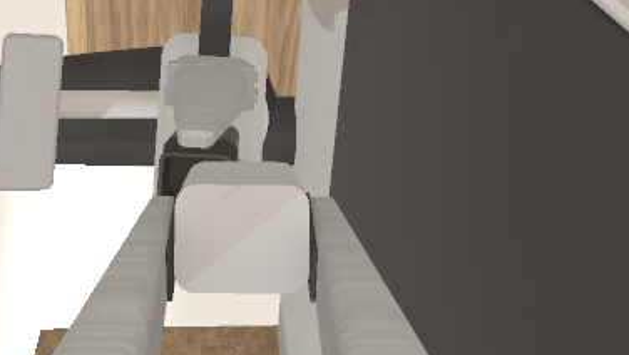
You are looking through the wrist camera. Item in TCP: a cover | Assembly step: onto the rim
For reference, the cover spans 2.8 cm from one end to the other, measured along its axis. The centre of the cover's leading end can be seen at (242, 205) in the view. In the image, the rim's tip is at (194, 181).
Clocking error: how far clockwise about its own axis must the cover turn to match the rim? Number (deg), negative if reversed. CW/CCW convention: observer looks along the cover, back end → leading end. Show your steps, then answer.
Across its leading end, its midline runs from (187, 205) to (297, 205)
Matched to the rim, that would run from (187, 202) to (297, 208)
So it's rolled about 3° anticlockwise
=> 3
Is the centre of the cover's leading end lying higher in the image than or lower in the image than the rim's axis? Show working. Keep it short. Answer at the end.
Leading end at (242, 205), rim at (194, 181)
Gap along the axis ≈ 50.2 mm
Pushed straight on, it lands at (242, 166)
Its miss has a component of 14.9 px toward the top of the picture
Scale that way ≈ 3.7 px/mm
Offset = 14.9 / 3.7 = 4.0 mm
=> higher
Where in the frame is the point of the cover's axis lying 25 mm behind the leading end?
(242, 234)
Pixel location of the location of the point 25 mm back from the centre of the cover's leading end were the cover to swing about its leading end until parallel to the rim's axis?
(241, 236)
